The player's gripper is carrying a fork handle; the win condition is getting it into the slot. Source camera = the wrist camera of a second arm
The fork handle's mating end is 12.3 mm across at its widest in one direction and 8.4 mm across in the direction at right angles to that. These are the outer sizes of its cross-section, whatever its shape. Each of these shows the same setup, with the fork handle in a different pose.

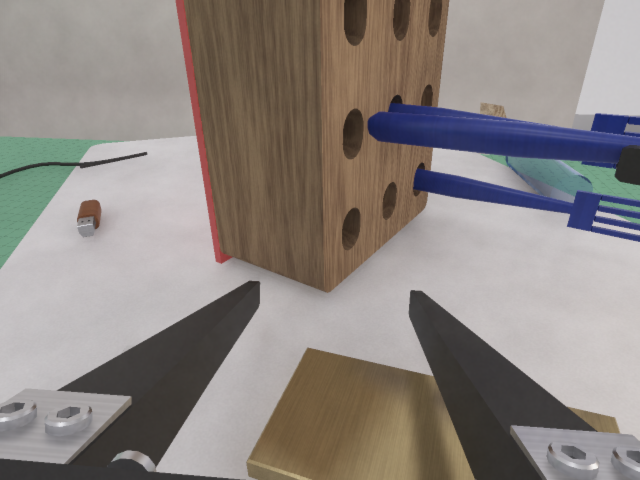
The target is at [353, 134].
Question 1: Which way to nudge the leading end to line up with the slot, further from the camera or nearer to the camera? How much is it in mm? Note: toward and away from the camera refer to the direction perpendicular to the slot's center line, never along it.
7.2 mm nearer
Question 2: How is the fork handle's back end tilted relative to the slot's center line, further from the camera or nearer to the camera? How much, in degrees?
1° further
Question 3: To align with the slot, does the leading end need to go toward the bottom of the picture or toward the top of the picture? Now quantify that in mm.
4.3 mm down
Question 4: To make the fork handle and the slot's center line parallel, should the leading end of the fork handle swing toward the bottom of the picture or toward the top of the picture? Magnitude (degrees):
2° up
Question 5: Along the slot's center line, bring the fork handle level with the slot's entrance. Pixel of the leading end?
[363, 124]
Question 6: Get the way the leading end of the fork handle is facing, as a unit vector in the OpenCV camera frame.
[-0.83, -0.22, 0.51]

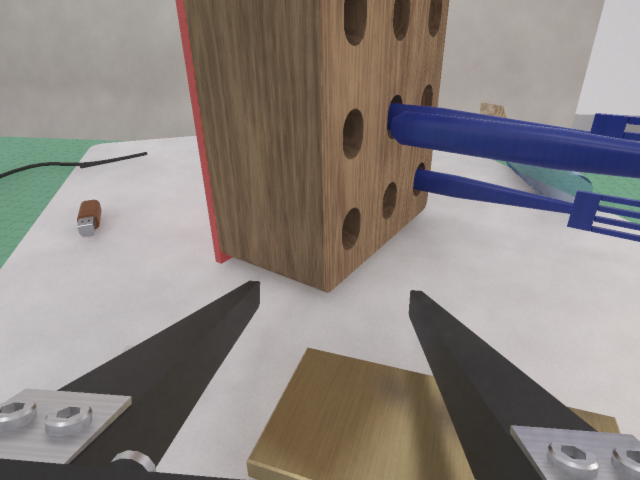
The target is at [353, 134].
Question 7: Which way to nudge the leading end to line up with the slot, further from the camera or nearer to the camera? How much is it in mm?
2.6 mm nearer
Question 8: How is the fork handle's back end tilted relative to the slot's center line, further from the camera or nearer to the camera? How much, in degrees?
3° nearer
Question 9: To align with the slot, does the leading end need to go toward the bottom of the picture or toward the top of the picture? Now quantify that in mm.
4.9 mm down
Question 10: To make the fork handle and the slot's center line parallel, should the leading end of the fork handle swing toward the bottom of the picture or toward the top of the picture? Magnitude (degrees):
1° down
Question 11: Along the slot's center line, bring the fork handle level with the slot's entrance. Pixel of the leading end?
[358, 122]
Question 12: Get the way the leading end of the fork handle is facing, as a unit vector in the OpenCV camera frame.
[-0.79, -0.27, 0.55]

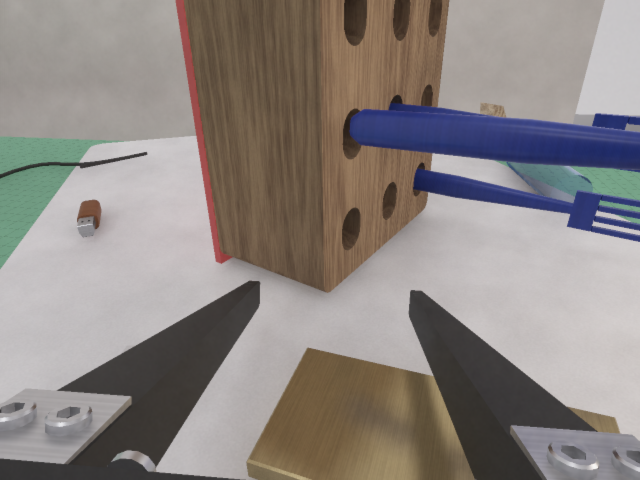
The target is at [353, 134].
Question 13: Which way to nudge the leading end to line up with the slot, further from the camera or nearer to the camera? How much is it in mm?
16.4 mm further
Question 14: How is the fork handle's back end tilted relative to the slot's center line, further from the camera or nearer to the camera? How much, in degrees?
0°
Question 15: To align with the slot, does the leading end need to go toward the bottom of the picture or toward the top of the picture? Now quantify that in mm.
2.9 mm down
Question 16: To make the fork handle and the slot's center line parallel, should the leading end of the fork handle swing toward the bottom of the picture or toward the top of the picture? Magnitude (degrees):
2° up
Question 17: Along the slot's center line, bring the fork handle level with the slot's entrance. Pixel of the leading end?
[332, 123]
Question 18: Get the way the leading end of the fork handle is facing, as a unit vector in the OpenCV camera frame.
[-0.83, -0.22, 0.52]

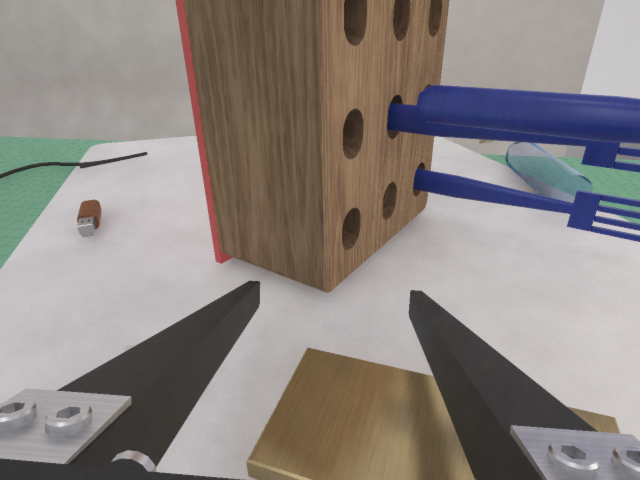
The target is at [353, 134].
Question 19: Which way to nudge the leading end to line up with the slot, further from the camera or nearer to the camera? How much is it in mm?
4.4 mm further
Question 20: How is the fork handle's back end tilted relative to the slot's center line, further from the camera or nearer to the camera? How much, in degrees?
0°
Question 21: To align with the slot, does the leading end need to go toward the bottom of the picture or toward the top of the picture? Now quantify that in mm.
13.9 mm down
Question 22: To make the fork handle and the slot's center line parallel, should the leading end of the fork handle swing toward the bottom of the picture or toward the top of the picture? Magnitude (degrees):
0°
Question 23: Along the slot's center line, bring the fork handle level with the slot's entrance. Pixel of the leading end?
[352, 96]
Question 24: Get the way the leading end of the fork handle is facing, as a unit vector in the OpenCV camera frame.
[-0.82, -0.25, 0.51]

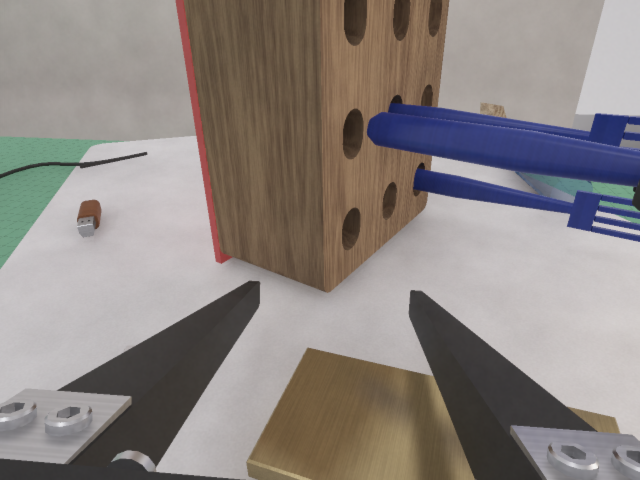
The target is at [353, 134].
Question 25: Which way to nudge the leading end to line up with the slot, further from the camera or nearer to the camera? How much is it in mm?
2.9 mm further
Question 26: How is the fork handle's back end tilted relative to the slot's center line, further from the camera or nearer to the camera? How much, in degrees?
8° nearer
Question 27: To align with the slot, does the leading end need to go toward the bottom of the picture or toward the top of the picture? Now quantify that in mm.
3.5 mm down
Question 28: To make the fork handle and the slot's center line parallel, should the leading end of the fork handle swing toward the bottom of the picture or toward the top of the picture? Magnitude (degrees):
1° down
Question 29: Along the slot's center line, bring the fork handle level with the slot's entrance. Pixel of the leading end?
[351, 124]
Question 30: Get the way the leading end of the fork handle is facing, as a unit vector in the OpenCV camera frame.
[-0.74, -0.29, 0.61]

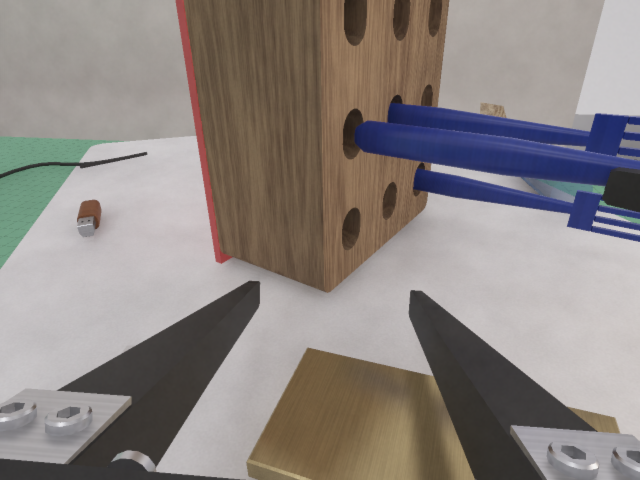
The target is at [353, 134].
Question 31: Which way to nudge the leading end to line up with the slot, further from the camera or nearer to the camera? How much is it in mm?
0.0 mm
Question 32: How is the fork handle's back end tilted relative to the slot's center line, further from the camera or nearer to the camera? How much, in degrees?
0°
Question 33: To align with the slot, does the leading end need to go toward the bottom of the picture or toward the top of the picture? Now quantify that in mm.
0.0 mm
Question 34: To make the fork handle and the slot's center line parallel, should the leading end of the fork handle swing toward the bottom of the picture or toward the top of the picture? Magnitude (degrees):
0°
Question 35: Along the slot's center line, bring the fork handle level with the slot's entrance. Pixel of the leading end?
[353, 134]
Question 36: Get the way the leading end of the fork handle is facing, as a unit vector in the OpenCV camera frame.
[-0.82, -0.25, 0.51]

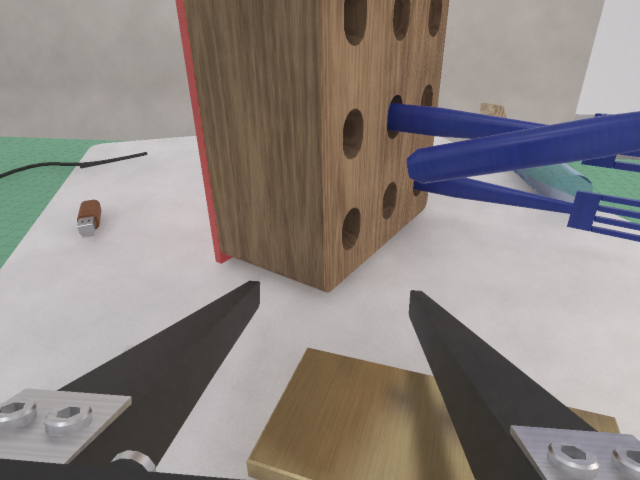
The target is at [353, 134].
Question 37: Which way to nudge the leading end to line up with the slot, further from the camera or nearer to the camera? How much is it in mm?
7.5 mm further
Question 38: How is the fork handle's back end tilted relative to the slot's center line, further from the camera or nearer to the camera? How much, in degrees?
9° further
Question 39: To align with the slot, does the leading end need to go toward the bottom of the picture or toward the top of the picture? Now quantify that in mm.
8.8 mm up
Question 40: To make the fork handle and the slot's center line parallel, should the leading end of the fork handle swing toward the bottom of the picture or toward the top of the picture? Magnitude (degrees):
19° up
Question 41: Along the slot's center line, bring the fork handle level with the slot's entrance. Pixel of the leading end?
[340, 156]
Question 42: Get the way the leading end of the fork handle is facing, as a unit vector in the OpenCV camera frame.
[-0.90, 0.09, 0.42]

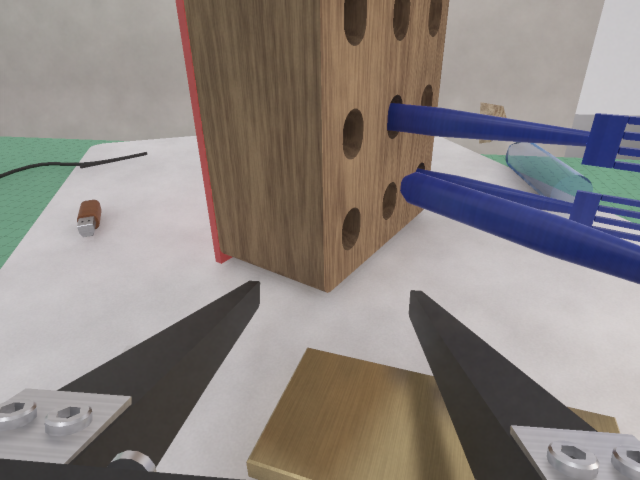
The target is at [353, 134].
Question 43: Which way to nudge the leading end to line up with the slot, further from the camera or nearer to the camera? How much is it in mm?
5.2 mm nearer
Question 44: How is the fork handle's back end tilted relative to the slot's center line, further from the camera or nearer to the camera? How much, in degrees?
14° nearer
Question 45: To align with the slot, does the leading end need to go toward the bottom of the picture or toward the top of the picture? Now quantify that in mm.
15.6 mm up
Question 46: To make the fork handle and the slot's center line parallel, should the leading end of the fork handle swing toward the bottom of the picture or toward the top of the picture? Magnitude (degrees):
6° down
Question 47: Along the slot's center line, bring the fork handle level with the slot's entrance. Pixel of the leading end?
[352, 174]
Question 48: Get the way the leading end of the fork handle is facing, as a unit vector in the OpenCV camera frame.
[-0.65, -0.36, 0.67]
